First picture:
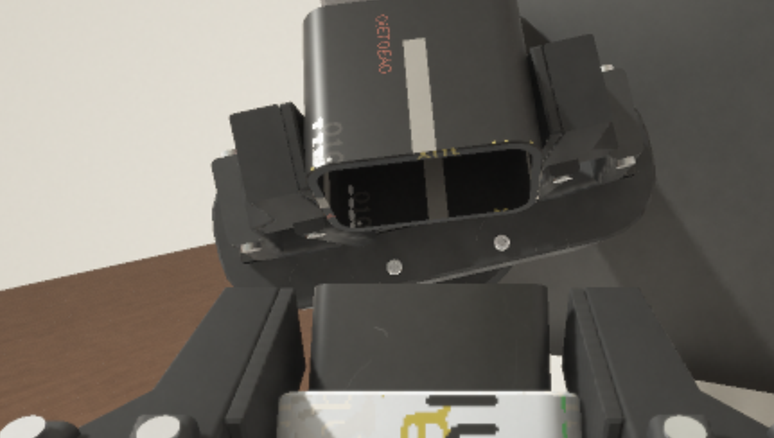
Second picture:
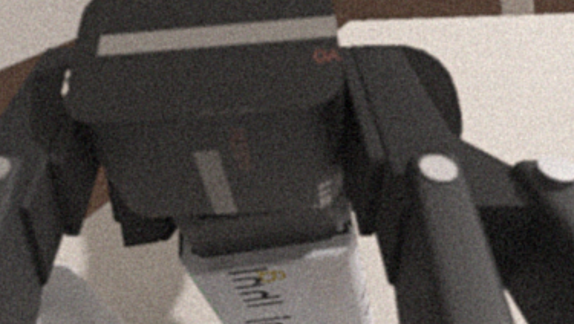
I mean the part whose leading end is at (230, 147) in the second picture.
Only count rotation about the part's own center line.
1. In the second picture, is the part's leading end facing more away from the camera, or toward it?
away

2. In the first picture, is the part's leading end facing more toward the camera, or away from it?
toward
